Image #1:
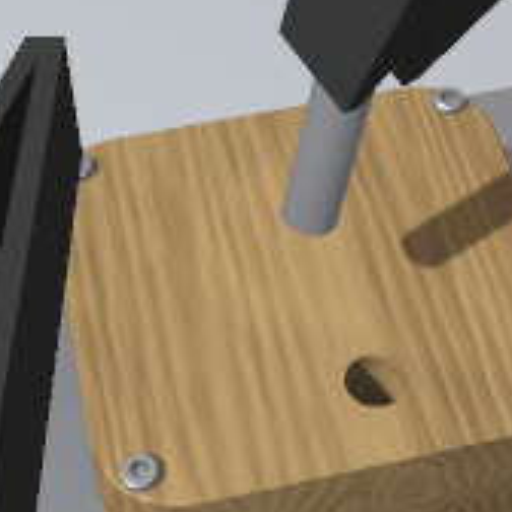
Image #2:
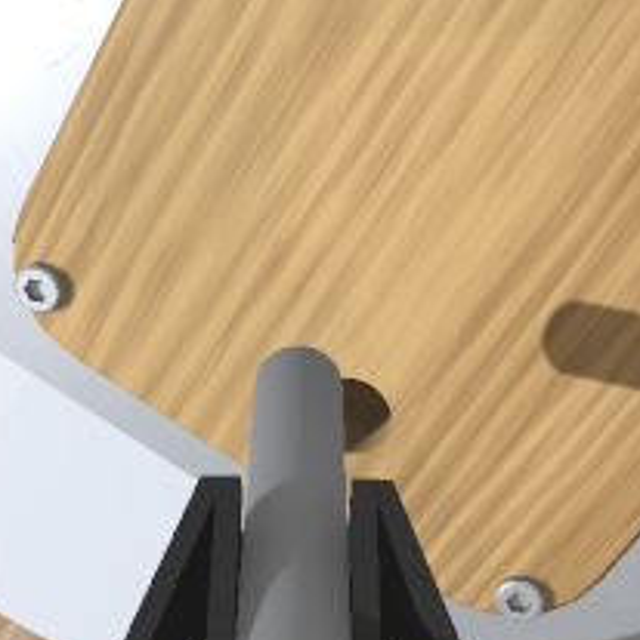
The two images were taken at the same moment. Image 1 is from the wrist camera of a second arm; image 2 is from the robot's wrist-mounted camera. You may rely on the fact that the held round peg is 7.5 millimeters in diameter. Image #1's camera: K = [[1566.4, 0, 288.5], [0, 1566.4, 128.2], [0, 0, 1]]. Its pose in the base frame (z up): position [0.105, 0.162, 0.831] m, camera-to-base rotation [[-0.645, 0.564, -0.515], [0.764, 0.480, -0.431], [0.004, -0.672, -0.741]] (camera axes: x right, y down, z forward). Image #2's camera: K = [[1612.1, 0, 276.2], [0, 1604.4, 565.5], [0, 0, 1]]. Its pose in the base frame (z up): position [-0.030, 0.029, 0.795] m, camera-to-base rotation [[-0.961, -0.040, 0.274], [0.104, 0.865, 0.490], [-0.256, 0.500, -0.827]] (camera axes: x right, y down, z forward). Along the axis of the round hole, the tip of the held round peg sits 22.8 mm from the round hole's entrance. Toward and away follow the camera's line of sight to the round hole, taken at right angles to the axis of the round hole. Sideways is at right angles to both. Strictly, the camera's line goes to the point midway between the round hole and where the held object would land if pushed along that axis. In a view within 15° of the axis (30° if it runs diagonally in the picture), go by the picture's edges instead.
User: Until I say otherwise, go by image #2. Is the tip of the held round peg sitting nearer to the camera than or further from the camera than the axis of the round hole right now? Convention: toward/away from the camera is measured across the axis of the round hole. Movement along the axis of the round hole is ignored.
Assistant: nearer
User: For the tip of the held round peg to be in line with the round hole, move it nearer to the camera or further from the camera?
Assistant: further
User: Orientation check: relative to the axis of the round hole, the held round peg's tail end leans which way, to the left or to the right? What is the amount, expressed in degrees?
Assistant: 13° right
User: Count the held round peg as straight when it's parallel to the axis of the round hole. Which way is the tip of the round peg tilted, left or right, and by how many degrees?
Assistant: Left, 13 degrees
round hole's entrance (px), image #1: (375, 380)
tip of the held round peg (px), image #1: (309, 216)
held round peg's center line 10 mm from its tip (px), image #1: (324, 157)
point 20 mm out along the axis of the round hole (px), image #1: (382, 292)
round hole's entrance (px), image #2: (350, 416)
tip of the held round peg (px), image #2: (298, 385)
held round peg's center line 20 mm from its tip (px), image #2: (296, 503)
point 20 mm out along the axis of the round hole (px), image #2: (302, 509)
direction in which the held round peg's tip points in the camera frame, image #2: [0.02, -0.53, 0.85]
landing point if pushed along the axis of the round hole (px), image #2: (356, 289)
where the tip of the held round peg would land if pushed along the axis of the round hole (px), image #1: (306, 319)
